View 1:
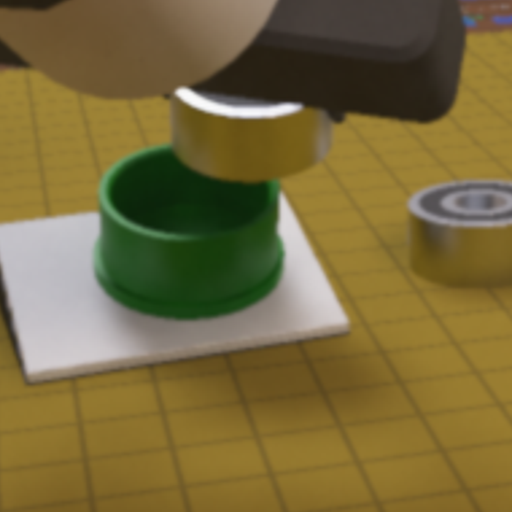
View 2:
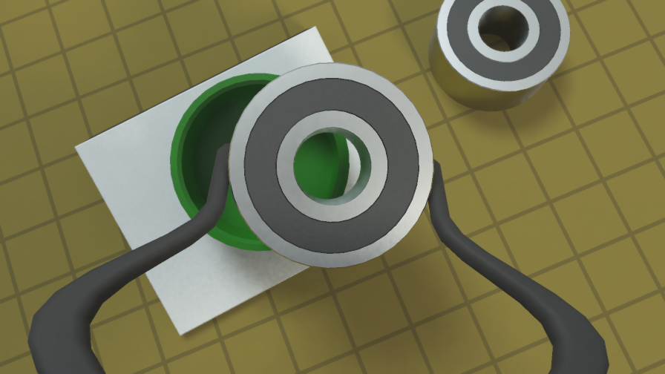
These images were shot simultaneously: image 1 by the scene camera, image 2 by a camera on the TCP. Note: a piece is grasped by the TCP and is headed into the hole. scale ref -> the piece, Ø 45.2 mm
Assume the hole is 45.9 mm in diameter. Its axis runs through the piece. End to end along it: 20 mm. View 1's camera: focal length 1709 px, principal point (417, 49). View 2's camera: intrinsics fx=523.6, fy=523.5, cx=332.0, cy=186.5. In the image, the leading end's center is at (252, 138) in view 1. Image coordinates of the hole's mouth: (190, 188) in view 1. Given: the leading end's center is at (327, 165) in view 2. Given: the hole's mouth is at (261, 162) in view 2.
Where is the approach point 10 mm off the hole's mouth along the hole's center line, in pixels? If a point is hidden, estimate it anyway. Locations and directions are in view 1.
(190, 159)

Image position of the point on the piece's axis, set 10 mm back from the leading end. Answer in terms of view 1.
(252, 107)

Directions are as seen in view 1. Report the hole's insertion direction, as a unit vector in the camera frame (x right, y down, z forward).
[-0.07, 0.88, 0.46]

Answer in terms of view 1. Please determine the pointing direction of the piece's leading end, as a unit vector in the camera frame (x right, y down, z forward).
[-0.05, 0.89, 0.46]

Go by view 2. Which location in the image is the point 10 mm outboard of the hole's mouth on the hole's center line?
(259, 162)

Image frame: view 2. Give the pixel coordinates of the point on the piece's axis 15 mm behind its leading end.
(331, 166)

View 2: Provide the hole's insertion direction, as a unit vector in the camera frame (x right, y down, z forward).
[-0.09, -0.05, 0.99]

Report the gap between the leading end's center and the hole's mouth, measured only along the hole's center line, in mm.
19.9

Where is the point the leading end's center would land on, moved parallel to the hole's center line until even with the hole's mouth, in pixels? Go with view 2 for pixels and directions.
(321, 165)

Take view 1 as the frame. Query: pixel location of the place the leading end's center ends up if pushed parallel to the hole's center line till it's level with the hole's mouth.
(250, 198)

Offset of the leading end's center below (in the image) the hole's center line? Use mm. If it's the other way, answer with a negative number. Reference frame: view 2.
0.8

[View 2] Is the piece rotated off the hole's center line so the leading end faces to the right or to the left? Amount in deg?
1° right

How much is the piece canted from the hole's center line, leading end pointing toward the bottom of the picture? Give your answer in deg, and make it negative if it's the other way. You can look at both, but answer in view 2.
0

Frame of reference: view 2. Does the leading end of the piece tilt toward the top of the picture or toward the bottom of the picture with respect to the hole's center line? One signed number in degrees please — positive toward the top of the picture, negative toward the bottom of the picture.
0

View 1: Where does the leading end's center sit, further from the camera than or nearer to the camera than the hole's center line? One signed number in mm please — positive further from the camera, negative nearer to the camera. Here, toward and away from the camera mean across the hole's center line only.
-4.7

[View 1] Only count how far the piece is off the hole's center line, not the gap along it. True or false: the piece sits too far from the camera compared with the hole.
False

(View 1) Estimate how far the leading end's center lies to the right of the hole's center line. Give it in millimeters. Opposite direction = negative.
17.1

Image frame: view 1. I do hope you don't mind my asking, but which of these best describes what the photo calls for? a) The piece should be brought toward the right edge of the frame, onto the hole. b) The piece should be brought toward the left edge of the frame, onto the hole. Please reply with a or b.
b
